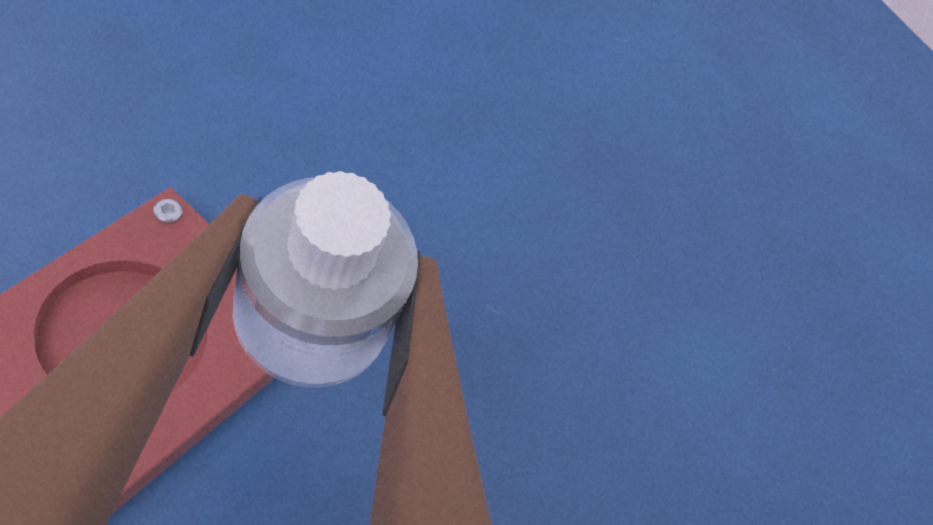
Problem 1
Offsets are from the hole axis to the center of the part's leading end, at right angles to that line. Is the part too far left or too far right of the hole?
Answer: right
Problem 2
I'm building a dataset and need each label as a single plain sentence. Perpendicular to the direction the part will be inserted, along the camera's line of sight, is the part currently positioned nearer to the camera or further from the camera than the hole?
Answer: It is positioned nearer to the camera.
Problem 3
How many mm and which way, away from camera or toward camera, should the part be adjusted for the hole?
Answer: 8.2 mm away from the camera.
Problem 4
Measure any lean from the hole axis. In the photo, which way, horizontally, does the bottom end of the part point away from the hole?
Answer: Right
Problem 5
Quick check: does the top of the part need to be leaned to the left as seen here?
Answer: No.
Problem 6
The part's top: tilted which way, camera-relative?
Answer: Toward the camera.
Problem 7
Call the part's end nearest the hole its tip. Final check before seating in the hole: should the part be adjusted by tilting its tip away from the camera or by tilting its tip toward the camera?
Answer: It should be adjusted by tilting its tip 5° toward the camera.
